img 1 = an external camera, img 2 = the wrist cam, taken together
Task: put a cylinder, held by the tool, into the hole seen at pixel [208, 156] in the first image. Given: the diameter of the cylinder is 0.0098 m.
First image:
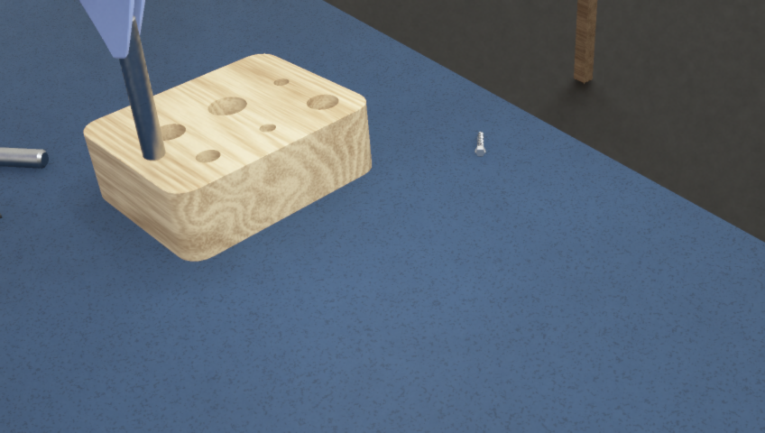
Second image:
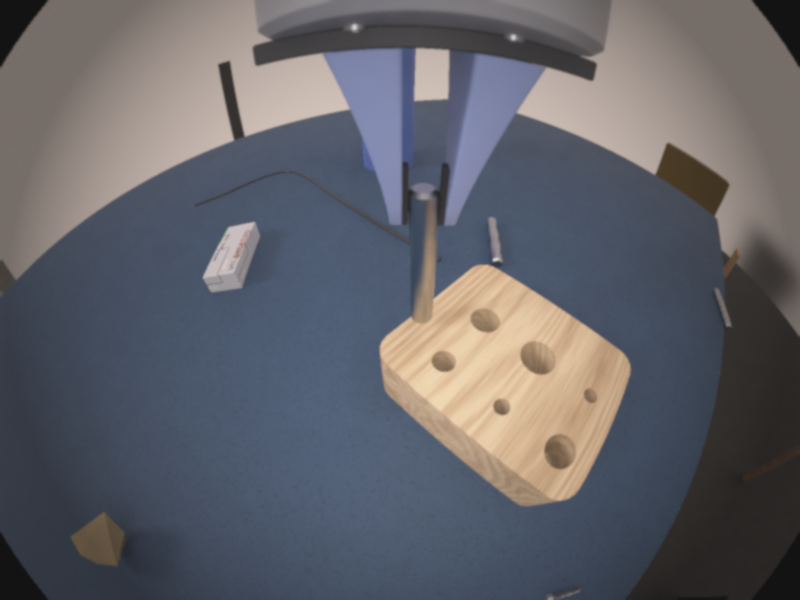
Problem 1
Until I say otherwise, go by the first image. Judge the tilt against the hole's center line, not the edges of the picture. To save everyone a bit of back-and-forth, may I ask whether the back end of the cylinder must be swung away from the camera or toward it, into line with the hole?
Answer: Away
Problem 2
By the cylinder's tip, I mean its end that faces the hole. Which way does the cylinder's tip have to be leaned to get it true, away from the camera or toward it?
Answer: Toward
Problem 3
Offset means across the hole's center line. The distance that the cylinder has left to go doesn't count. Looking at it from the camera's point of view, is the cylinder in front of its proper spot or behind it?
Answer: front
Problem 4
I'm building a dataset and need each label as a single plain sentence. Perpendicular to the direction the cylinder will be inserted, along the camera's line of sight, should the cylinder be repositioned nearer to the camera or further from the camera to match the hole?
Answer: It should be repositioned further from the camera.
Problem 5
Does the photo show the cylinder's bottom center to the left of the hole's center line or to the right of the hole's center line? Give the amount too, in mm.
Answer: left, 22 mm
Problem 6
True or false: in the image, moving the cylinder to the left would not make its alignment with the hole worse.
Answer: False
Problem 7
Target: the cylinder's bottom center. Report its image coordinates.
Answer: (154, 156)
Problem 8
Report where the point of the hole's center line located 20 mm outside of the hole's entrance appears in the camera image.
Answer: (199, 115)
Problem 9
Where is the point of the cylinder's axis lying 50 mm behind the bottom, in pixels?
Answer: (129, 50)
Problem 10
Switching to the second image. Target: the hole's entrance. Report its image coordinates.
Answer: (443, 361)
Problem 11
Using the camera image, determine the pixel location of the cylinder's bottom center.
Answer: (421, 316)
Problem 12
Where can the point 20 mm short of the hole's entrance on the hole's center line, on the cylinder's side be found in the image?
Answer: (449, 335)
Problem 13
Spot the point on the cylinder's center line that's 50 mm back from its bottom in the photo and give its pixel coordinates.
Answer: (423, 226)
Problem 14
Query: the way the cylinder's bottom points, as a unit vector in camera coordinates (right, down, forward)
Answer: [0.04, 0.65, 0.76]
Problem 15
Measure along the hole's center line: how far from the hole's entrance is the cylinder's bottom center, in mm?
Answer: 6 mm
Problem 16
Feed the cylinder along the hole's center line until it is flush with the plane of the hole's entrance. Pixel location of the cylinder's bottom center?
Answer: (420, 325)
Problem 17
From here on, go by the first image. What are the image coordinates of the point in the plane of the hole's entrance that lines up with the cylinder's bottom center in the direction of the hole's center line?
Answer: (158, 169)
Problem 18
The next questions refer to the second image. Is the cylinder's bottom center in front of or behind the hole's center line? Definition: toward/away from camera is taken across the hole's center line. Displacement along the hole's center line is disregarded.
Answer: behind
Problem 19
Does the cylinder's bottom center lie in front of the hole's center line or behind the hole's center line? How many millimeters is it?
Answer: behind, 18 mm
